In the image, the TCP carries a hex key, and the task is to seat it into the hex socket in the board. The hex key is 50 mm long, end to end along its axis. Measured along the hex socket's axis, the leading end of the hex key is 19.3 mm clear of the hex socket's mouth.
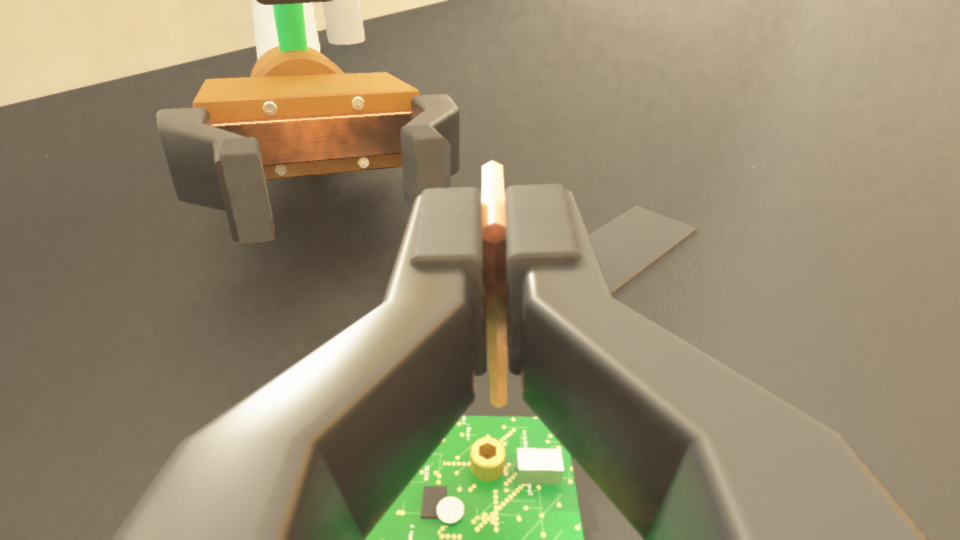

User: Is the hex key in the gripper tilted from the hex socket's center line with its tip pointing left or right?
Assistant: Right

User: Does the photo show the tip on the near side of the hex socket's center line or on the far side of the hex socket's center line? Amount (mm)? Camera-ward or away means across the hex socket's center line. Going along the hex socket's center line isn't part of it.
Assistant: 0.4 mm to the near side

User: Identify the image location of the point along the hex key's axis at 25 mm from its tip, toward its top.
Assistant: [496, 324]

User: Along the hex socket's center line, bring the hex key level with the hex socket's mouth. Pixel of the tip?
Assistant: [496, 452]

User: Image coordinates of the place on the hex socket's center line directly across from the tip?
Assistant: [488, 398]

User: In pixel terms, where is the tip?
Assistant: [498, 400]

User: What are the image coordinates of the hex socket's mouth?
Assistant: [487, 450]

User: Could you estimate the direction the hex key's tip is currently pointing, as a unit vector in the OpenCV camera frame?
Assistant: [0.06, 0.74, 0.66]

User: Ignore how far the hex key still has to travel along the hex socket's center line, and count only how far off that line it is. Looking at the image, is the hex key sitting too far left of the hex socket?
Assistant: No

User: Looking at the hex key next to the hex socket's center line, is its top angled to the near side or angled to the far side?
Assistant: Near side
